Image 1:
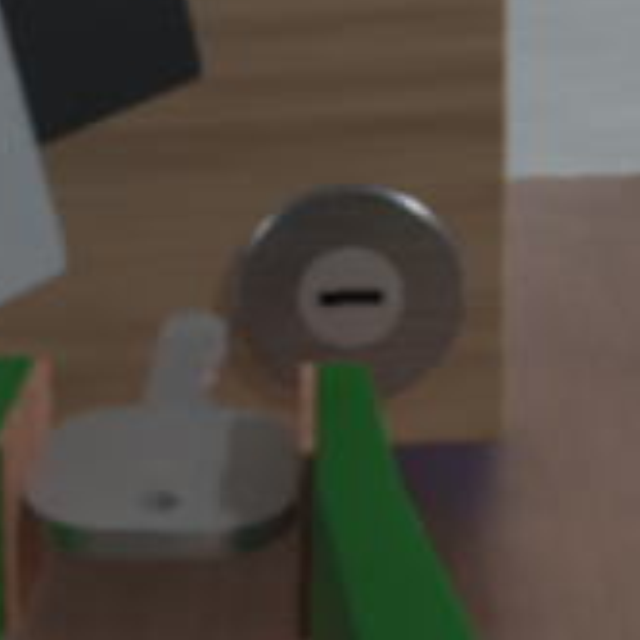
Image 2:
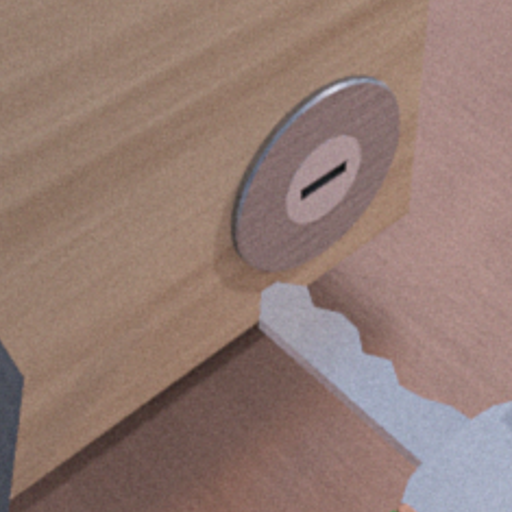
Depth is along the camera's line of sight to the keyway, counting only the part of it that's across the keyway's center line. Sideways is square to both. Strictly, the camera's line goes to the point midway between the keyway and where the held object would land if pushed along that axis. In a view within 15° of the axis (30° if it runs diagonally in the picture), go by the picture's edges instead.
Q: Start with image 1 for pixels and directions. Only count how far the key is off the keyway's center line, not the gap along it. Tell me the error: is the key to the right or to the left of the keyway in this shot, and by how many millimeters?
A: To the left, 20 millimeters
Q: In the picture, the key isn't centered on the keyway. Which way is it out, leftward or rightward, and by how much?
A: Leftward, 20 mm
